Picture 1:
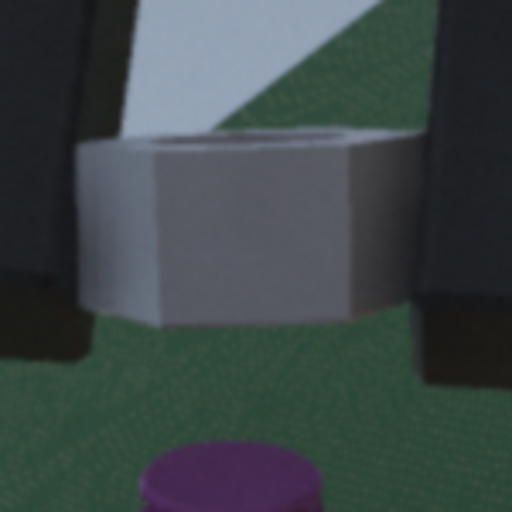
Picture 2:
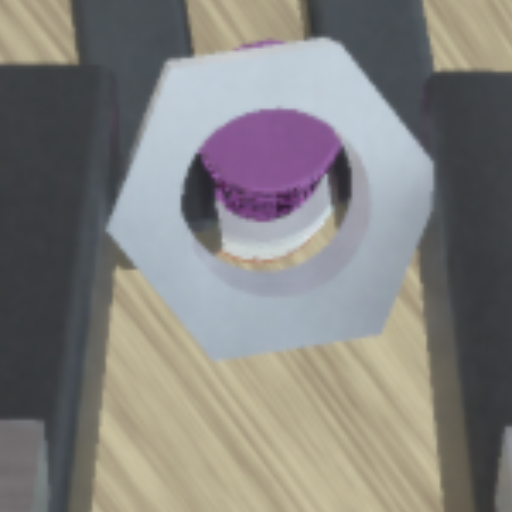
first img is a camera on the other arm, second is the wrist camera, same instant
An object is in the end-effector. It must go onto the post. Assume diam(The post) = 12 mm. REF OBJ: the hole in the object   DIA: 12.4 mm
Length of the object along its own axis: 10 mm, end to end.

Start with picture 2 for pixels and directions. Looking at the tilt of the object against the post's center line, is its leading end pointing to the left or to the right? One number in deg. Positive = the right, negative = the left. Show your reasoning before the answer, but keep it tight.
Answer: Leading end at [264, 184]
10 mm back along its center line: [276, 202]
If it were straight, that would be at [266, 173]
The difference has a component of 9.6 px to the right
At about 15.43 px/mm, that's 9.6 / 15.43 = 0.6 mm
Its rear end leans asin(0.6 / 10) = 3° that way, so its leading end points to the left
Answer: -3
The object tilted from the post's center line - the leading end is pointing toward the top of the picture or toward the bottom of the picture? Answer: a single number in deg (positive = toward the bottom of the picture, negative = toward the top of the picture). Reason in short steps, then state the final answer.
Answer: Leading end at [264, 184]
10 mm back along its center line: [276, 202]
If it were straight, that would be at [266, 173]
The difference has a component of 28.9 px toward the bottom of the picture
At about 15.41 px/mm, that's 28.9 / 15.41 = 1.9 mm
Its rear end leans asin(1.9 / 10) = 11° that way, so its leading end points toward the top of the picture
Answer: -11
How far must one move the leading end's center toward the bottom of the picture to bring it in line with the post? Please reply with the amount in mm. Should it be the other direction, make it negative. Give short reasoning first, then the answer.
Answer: Leading end at [264, 184], post at [268, 116]
Gap along the axis ≈ 9.3 mm
Pushed straight on, it lands at [263, 193]
Its miss has a component of 77.0 px toward the bottom of the picture
Scale that way ≈ 13.22 px/mm
Offset = 77.0 / 13.22 = 5.8 mm
Answer: -5.8
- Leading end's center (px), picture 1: [251, 303]
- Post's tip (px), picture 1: [231, 474]
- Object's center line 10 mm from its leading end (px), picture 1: [247, 141]
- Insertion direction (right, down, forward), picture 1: [0.00, 0.88, 0.47]
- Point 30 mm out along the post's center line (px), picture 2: [276, 62]
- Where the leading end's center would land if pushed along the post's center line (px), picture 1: [250, 438]
